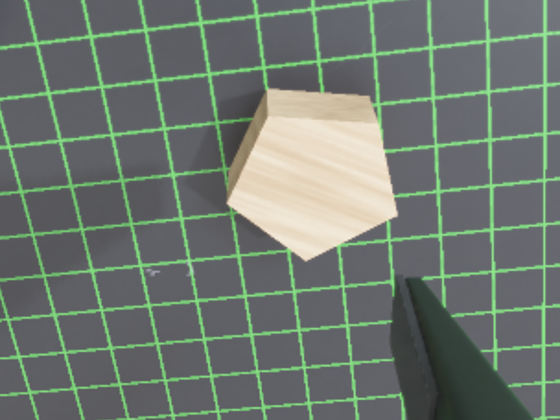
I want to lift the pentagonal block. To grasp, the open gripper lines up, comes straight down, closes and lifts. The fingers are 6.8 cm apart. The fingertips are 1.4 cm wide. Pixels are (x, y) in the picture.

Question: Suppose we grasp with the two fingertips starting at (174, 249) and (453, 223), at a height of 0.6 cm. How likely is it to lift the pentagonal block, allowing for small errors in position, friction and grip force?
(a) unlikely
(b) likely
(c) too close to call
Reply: a
